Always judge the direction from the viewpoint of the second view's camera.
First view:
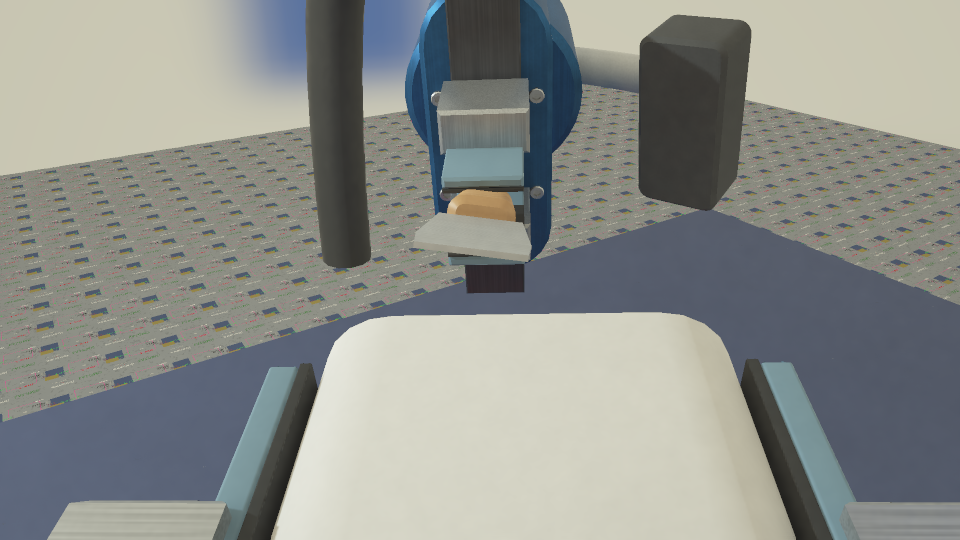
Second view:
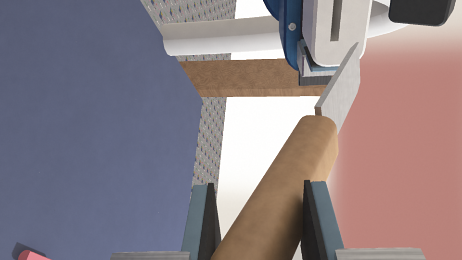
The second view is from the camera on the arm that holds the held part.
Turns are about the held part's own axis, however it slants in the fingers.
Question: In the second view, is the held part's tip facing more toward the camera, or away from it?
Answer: away
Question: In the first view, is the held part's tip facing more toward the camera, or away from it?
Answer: toward
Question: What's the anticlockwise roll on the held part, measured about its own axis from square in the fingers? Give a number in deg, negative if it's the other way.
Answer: 9
